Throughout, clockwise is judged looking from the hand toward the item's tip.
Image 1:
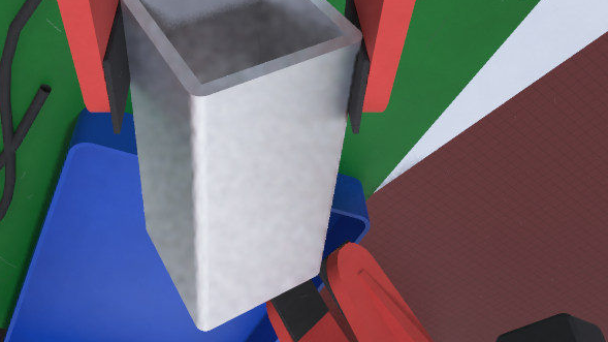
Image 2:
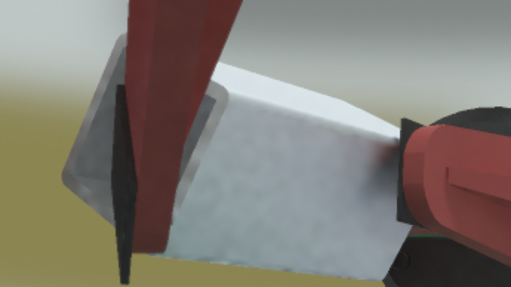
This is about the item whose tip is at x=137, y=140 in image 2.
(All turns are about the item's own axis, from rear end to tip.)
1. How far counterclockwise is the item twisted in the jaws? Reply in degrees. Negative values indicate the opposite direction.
29
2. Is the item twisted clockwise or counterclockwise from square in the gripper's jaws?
counterclockwise
